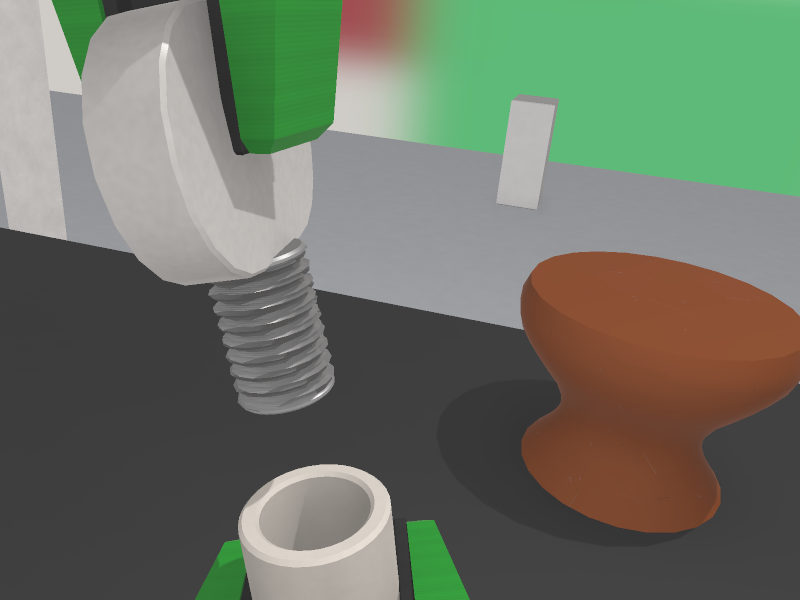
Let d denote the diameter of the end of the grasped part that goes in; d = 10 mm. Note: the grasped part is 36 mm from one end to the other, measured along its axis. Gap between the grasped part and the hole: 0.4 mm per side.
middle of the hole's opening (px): (314, 507)
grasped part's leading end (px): (288, 391)
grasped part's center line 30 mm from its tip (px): (210, 80)
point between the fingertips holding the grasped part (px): (219, 144)
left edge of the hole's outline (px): (258, 519)
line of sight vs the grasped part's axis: 65°
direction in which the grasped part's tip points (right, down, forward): [0.16, 0.93, 0.34]
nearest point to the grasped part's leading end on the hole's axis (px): (301, 423)
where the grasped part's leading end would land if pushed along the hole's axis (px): (300, 469)
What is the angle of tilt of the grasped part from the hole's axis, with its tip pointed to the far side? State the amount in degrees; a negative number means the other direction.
-3
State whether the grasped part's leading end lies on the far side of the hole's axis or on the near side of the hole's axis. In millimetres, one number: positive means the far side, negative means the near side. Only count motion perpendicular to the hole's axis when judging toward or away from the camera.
+6.6
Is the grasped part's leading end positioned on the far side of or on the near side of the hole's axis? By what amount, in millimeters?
far side, 6.6 mm
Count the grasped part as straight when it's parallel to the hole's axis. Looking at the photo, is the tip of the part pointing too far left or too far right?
It's pointing too far right.
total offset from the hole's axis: 6.7 mm
